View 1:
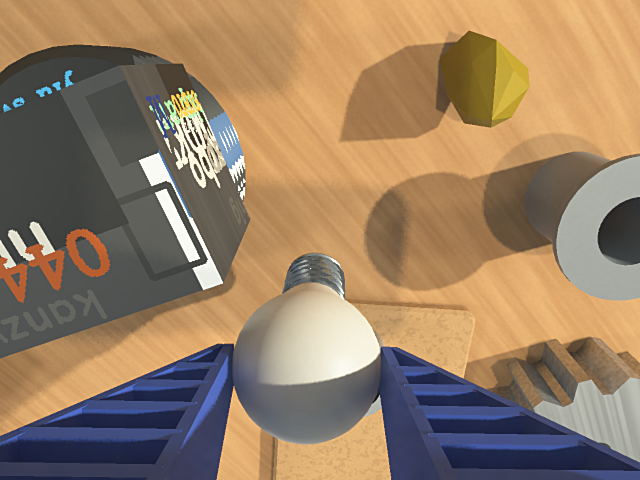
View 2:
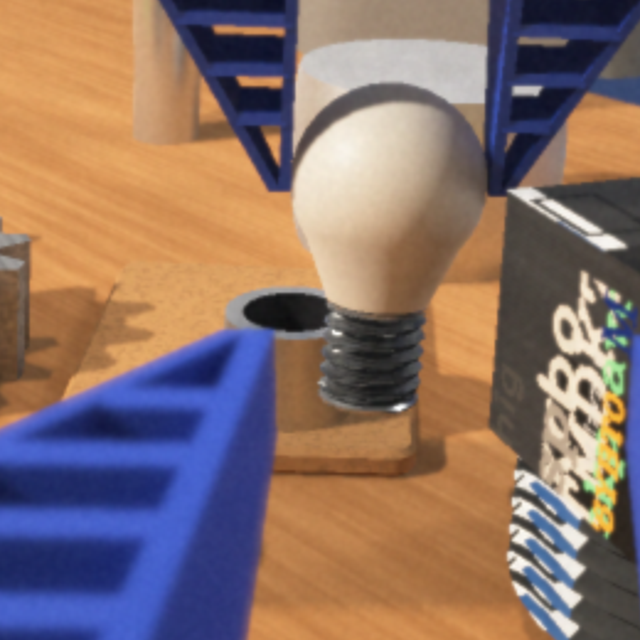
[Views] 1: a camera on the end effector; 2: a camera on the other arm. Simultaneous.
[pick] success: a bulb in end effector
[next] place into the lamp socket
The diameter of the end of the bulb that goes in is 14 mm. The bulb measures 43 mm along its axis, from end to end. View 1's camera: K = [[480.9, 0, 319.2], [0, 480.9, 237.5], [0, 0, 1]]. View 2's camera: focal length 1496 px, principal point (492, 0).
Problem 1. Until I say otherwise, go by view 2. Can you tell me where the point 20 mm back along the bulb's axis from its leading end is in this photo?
(382, 255)
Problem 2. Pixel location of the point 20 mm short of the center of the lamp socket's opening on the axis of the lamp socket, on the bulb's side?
(299, 188)
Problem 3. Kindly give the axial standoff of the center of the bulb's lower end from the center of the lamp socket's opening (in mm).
1
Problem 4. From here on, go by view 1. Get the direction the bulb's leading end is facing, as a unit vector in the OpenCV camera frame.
[0.04, -0.44, 0.90]
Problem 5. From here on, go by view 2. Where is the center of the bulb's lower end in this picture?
(368, 398)
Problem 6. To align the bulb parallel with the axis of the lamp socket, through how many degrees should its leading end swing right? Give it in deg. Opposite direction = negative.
+2
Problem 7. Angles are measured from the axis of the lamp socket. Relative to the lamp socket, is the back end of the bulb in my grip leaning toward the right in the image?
Yes
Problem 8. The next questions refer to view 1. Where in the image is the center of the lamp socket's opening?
(352, 386)
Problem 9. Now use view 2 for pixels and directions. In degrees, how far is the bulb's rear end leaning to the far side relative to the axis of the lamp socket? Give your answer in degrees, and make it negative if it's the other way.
+6
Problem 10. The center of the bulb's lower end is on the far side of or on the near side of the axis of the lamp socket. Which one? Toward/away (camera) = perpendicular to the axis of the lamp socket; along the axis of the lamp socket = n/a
Near side
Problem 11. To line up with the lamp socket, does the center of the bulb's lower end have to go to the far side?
Yes
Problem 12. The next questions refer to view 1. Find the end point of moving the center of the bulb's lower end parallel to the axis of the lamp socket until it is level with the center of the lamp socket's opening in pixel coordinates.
(315, 275)
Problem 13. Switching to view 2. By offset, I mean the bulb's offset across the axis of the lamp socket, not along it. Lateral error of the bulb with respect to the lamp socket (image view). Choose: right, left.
Right
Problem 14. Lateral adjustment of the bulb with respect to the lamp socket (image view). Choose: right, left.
Left
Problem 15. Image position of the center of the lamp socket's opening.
(292, 311)
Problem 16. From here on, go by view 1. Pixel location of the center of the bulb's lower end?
(315, 276)
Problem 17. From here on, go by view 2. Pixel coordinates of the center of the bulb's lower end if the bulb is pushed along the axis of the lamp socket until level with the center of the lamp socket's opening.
(367, 404)
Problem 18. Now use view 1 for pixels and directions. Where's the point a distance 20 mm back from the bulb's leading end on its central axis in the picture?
(310, 328)
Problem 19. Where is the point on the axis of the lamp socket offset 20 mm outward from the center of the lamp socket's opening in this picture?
(358, 444)
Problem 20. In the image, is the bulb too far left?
Yes
